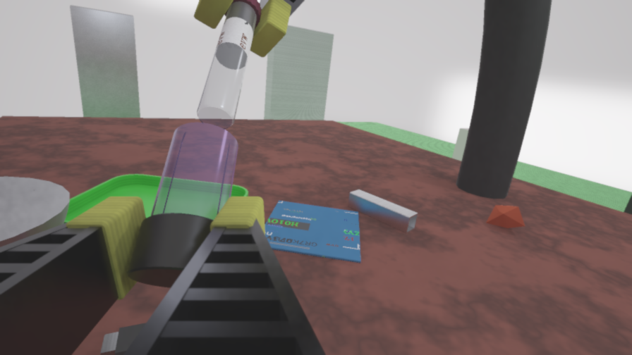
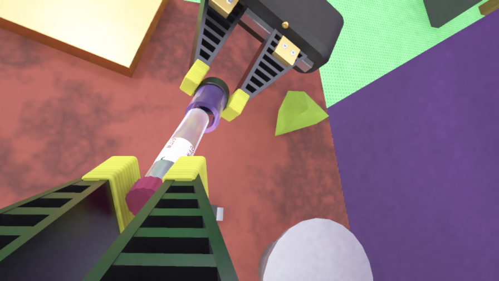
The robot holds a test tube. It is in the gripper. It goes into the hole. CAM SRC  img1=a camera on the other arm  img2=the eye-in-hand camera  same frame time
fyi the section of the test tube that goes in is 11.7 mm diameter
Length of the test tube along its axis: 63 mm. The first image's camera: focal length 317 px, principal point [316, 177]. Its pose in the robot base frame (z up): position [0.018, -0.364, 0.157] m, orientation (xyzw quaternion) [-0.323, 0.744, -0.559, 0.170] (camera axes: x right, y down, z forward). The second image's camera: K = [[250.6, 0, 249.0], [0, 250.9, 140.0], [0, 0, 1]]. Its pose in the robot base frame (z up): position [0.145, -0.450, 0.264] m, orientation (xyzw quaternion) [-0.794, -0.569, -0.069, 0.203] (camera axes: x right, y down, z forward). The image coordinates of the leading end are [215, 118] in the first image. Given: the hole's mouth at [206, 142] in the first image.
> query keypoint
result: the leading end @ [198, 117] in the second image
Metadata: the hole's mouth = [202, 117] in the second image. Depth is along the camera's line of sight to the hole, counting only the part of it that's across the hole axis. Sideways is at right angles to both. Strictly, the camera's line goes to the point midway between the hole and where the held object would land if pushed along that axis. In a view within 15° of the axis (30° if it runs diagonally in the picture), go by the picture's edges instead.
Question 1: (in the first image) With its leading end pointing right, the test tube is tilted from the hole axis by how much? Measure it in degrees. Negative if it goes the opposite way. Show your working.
Leading end at [215, 118]
50 mm back along its center line: [239, 25]
If it were straight, that would be at [235, 21]
The difference has a component of 4.9 px right
At about 2.67 px/mm, that's 4.9 / 2.67 = 1.8 mm
Its back end leans asin(1.8 / 50) = 2° that way, so its leading end points left
Answer: -2
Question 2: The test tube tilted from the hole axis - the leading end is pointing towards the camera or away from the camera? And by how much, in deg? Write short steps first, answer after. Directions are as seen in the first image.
Leading end at [215, 118]
50 mm back along its center line: [239, 25]
If it were straight, that would be at [235, 21]
The difference has a component of 2.3 px away from the camera
At about 2.18 px/mm, that's 2.3 / 2.18 = 1.1 mm
Its back end leans asin(1.1 / 50) = 1° that way, so its leading end points towards the camera
Answer: towards, 1°
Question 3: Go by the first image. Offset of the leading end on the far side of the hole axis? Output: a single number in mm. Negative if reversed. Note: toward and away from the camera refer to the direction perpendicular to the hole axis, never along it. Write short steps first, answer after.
The first image: leading end at [215, 118], hole at [206, 142]
The second image: leading end at [198, 117], hole at [202, 117]
Let g be the gap along the axis, d the offset away from the first image's camera, and s the offset to the right in the first image
s ≈ 1.0 mm
In the first image it looks 7.9 mm out along the axis: 0.83 g - 0.56 d = 7.9
In the second image it looks 0.8 mm out along the axis: 0.47 g + 0.86 d + 0.2 s = 0.8
Solving: g = 7.3 mm, d = -3.3 mm
Answer: -3.3
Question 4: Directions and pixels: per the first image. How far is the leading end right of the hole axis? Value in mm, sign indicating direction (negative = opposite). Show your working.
Leading end at [215, 118], hole at [206, 142]
Gap along the axis ≈ 7.4 mm
Pushed straight in, it lands at [211, 137]
Its miss has a component of 3.5 px right
Scale that way ≈ 3.43 px/mm
Offset = 3.5 / 3.43 = 1.0 mm
Answer: 1.0
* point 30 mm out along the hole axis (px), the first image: [221, 75]
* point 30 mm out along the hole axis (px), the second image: [189, 146]
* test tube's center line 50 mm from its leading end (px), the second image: [163, 179]
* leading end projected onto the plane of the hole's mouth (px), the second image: [201, 112]
